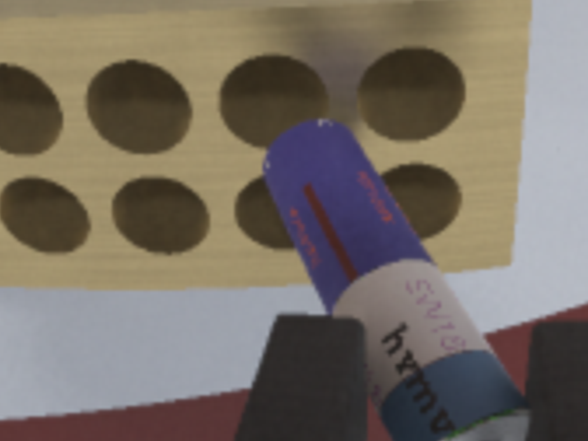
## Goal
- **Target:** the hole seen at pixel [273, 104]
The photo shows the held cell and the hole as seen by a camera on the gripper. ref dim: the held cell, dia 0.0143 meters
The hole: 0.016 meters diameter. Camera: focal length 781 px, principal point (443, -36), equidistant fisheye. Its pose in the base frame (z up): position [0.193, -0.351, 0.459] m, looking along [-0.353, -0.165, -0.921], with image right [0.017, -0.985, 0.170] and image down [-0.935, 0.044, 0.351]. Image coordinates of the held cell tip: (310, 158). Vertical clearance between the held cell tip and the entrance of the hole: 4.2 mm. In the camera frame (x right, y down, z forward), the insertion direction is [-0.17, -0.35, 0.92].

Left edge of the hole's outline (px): (218, 102)
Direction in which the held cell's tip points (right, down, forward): [-0.45, -0.44, 0.78]
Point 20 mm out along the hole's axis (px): (270, 188)
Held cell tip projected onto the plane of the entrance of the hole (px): (309, 141)

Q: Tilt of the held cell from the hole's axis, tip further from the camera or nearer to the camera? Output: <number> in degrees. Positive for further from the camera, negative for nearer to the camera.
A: -6

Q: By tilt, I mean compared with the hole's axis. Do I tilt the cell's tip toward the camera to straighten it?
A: No.

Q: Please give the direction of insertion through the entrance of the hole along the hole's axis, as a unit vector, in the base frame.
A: [0.00, 0.00, -1.00]

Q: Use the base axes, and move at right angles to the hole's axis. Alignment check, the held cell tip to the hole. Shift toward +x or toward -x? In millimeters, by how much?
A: +x, 6.8 mm

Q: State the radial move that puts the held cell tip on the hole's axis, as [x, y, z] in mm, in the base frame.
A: [6.8, 4.7, 0.0]

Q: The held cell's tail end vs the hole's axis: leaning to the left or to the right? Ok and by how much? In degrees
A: Right, 18 degrees

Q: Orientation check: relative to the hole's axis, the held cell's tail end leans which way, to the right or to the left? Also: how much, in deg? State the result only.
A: Right, 18 degrees

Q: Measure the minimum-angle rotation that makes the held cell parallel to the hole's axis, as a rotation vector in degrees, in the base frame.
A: [-17, 7, 0]

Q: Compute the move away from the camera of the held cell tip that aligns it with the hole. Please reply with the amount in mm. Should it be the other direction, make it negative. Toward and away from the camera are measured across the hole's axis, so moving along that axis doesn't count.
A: -6.4
